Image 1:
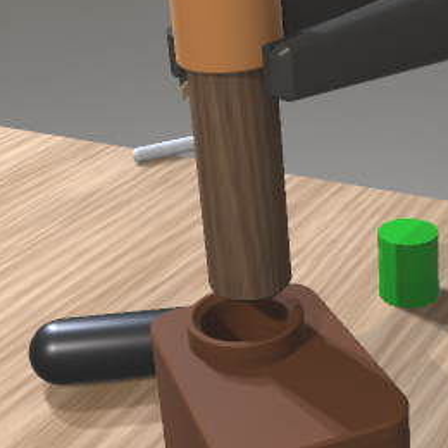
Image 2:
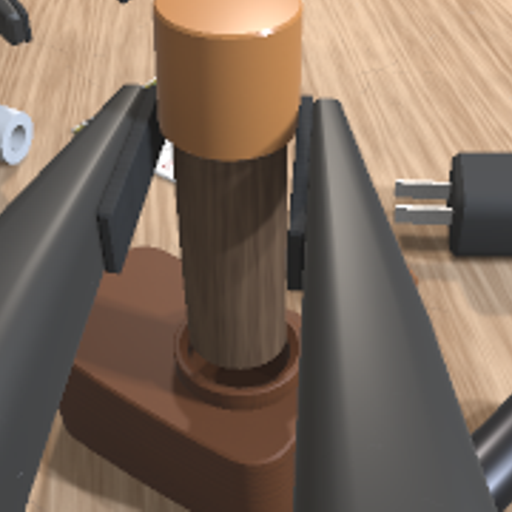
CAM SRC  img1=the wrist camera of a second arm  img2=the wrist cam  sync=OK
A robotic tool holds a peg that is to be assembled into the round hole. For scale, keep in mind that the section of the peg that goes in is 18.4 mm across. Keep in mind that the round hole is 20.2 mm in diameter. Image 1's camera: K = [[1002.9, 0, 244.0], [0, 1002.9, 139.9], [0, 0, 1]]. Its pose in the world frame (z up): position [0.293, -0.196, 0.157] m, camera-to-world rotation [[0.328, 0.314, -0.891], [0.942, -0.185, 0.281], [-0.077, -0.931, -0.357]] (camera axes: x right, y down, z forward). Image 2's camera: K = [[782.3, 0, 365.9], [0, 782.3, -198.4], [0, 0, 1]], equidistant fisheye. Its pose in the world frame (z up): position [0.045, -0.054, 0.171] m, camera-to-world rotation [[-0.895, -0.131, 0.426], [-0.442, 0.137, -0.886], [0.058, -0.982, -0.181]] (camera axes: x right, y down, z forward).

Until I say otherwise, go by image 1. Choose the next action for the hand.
Shift the peg 1.9 mm left and 2.3 mm to the near side. Then slide it straight in.
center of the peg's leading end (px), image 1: (250, 285)
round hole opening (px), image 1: (244, 312)
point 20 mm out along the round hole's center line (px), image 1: (237, 231)
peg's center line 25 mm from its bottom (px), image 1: (241, 182)
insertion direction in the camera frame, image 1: [0.08, 0.93, 0.36]
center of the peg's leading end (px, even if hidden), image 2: (237, 338)
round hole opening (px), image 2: (238, 344)
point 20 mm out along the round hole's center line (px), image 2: (235, 278)
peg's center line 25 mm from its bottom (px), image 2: (233, 248)
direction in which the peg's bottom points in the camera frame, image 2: [-0.06, 0.98, 0.17]
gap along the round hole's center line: 5.5 mm
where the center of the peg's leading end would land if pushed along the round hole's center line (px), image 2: (238, 355)
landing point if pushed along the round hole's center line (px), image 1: (252, 306)
